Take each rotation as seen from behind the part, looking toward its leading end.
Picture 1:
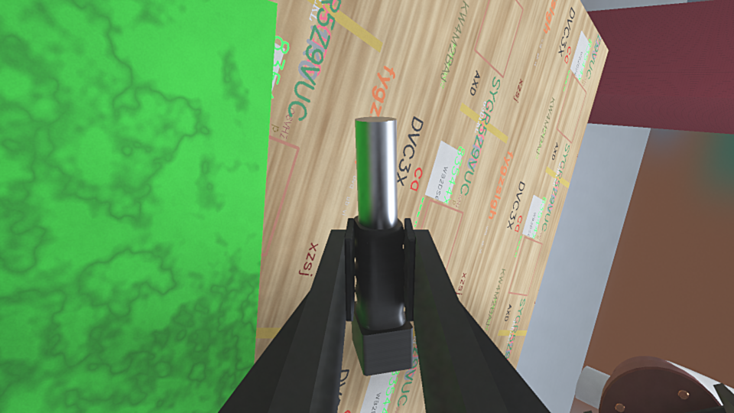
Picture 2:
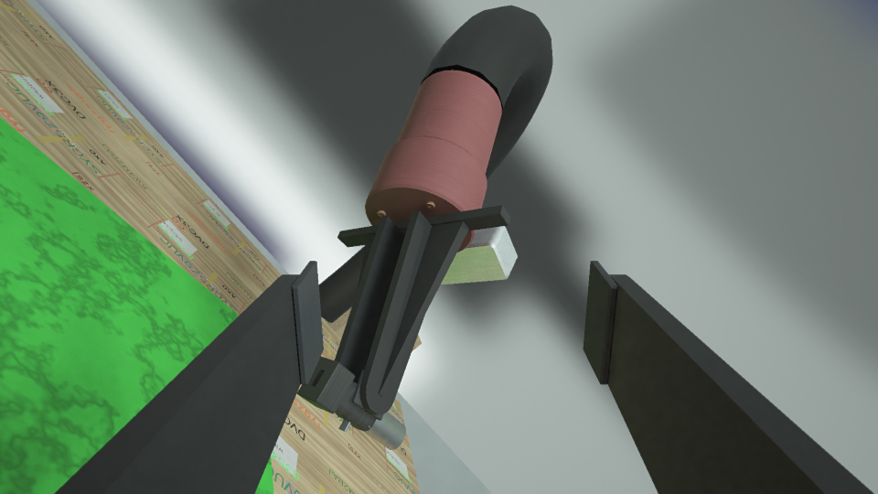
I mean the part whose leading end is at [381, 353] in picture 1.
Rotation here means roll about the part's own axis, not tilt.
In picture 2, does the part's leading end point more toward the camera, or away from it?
toward
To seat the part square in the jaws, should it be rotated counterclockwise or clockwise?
clockwise
